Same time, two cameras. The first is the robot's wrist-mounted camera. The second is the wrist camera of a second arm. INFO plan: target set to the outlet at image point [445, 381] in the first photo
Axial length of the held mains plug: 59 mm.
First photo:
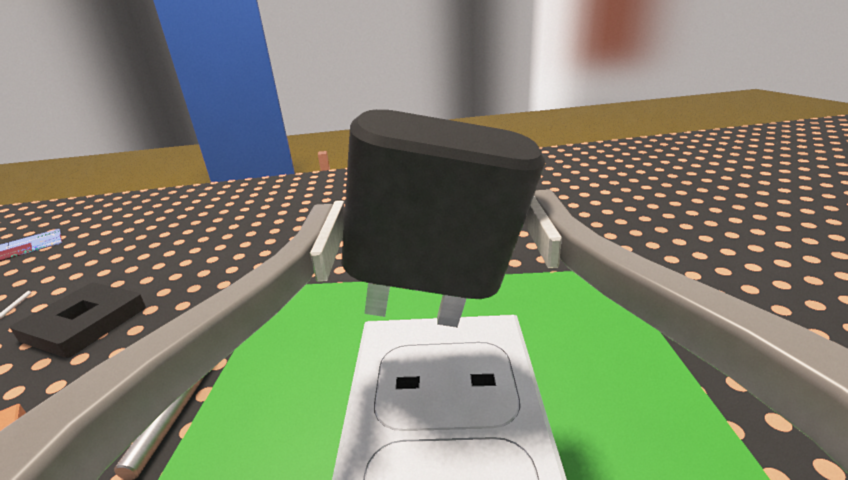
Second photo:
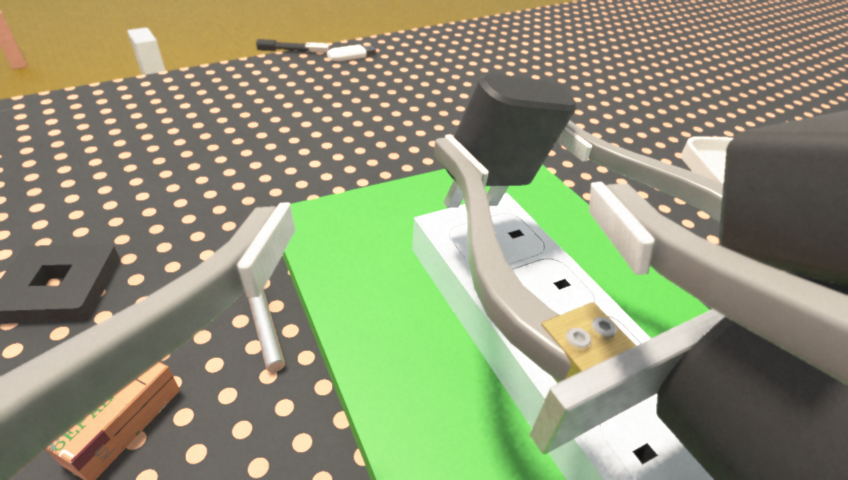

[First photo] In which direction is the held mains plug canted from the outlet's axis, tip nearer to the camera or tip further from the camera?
Further

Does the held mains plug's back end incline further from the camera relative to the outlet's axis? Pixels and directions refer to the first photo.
No
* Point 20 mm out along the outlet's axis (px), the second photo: (504, 206)

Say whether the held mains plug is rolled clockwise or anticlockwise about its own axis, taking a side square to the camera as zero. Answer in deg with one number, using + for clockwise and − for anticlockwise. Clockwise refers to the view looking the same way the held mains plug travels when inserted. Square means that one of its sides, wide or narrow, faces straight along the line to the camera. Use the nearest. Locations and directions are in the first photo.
-5

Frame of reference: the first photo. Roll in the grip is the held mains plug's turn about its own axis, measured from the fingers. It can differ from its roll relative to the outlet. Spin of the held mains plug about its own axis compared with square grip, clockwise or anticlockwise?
Clockwise
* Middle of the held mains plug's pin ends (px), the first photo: (411, 317)

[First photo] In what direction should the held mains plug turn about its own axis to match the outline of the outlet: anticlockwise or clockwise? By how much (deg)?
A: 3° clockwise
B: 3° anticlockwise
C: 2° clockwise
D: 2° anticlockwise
D
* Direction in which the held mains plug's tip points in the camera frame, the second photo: [-0.33, 0.69, 0.65]
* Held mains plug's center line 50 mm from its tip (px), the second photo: (520, 110)
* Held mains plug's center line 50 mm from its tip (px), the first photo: (442, 169)
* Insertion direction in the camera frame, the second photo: [-0.06, 0.74, 0.67]
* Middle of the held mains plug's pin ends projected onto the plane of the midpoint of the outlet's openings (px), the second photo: (466, 229)
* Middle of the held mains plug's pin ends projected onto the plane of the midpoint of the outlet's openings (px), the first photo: (415, 353)
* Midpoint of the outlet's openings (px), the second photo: (496, 239)

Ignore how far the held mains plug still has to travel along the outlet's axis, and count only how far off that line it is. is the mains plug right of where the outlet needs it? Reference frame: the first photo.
no

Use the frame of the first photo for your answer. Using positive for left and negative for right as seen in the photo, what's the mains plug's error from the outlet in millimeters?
+8.5 mm

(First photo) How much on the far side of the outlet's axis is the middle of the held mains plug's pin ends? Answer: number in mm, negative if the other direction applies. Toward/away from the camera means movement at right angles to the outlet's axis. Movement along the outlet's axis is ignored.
12.5

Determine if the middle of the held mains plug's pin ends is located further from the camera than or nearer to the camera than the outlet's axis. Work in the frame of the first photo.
Further
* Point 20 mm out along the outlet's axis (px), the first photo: (442, 327)
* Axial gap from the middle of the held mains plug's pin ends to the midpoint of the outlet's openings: 14.5 mm

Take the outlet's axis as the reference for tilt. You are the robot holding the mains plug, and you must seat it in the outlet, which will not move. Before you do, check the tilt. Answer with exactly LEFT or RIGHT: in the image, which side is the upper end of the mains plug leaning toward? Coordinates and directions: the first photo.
RIGHT
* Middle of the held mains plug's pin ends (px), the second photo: (470, 205)
